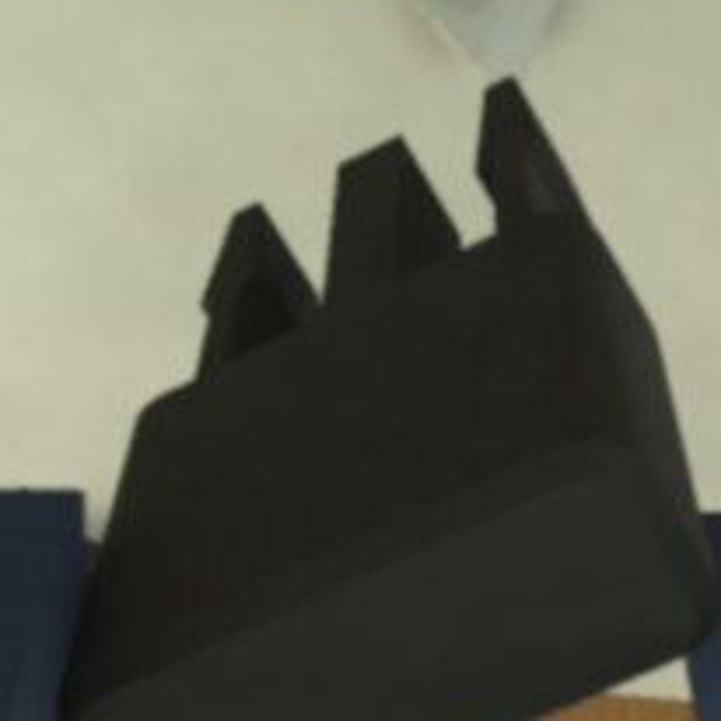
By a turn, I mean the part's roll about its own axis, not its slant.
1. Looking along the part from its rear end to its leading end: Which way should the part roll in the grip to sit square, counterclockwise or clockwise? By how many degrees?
Clockwise, 31°

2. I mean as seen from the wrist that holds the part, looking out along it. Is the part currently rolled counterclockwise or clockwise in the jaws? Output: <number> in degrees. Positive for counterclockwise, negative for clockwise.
31

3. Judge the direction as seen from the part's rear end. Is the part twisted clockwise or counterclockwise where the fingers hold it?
Counterclockwise
